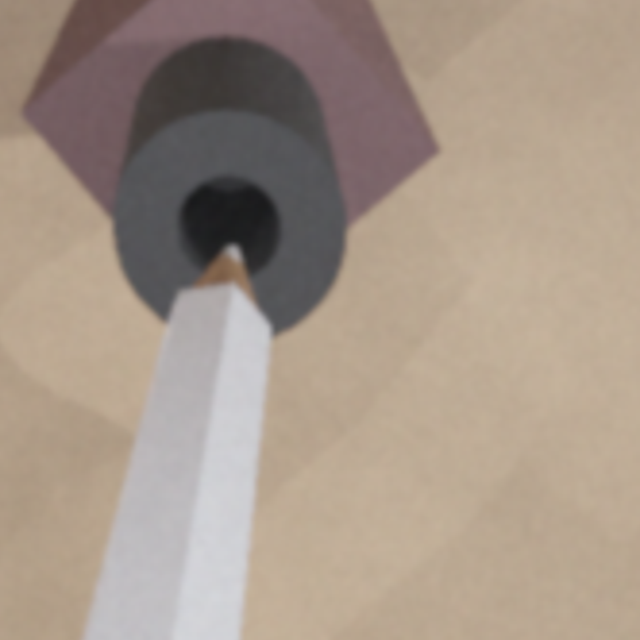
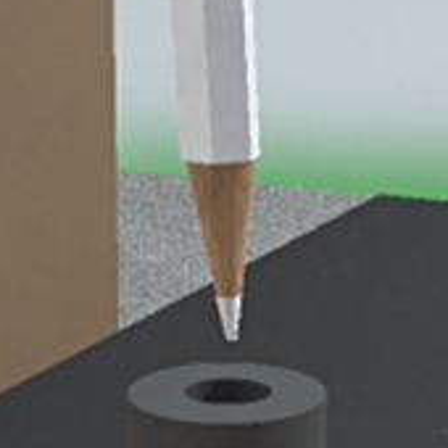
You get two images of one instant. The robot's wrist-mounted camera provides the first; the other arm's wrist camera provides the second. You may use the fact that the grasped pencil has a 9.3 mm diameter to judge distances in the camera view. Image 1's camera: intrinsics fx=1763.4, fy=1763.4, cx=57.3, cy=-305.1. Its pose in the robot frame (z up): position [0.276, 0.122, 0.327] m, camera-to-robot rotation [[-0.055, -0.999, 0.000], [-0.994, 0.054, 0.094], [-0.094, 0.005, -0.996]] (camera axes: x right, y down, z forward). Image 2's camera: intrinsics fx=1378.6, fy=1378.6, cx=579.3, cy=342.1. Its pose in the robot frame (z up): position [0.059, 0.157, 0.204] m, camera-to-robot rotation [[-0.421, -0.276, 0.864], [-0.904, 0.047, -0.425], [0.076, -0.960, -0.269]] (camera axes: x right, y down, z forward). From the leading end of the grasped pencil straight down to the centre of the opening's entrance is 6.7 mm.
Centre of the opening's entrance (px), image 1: [229, 227]
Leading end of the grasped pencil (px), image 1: [231, 251]
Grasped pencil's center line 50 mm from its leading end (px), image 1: [188, 483]
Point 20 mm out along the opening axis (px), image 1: [229, 296]
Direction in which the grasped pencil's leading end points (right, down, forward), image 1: [0.16, -0.01, 0.99]
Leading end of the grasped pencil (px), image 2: [231, 339]
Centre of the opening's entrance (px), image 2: [228, 391]
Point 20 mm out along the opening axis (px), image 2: [229, 231]
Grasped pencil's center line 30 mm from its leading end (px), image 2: [216, 89]
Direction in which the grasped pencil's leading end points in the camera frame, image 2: [-0.02, 0.96, 0.30]
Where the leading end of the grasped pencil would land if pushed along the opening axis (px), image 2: [230, 391]
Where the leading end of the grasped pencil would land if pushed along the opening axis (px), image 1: [231, 229]

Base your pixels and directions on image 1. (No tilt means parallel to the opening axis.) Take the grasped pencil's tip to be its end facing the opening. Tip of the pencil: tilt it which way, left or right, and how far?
4° to the left

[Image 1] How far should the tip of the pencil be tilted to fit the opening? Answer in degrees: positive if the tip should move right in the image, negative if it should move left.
-4°

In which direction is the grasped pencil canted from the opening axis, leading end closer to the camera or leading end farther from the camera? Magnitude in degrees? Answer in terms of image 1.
0 degrees

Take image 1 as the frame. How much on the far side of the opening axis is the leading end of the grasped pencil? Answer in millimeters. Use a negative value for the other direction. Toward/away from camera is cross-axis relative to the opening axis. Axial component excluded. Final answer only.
0
